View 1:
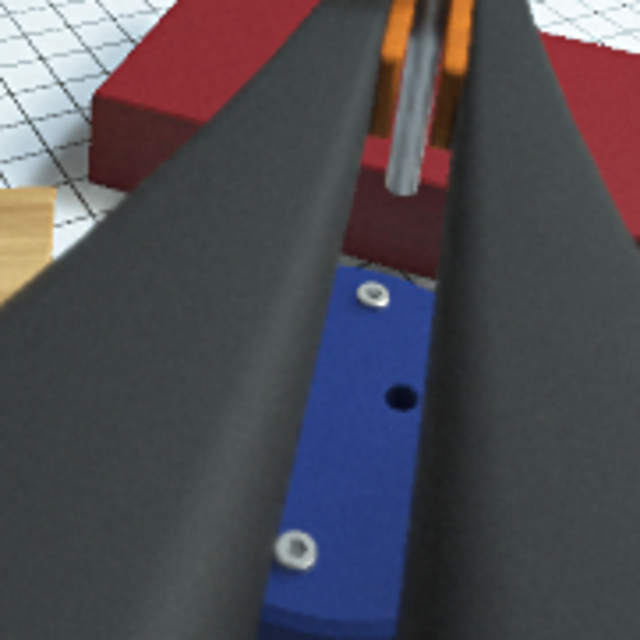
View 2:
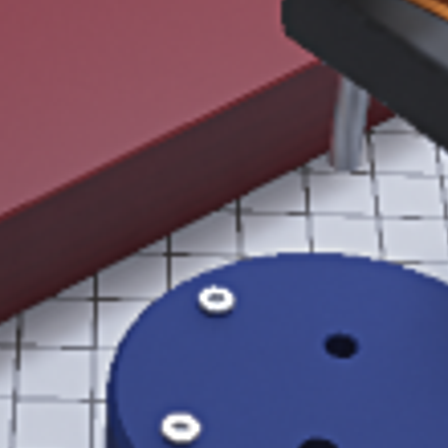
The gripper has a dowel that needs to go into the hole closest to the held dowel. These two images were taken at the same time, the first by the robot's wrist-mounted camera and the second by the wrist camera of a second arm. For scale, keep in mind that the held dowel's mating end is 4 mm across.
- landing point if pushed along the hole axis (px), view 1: [367, 388]
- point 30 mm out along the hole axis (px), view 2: [364, 170]
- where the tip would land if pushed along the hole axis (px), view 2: [319, 361]
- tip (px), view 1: [401, 185]
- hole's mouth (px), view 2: [341, 345]
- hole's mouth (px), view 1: [400, 396]
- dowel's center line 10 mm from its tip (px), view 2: [352, 98]
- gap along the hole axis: 33.6 mm
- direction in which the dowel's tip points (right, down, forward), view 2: [-0.06, 0.76, 0.65]
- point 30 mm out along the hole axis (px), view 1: [433, 216]

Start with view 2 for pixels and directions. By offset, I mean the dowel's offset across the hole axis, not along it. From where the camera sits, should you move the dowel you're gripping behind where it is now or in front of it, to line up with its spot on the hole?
Behind
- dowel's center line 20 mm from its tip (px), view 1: [425, 45]
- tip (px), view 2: [344, 163]
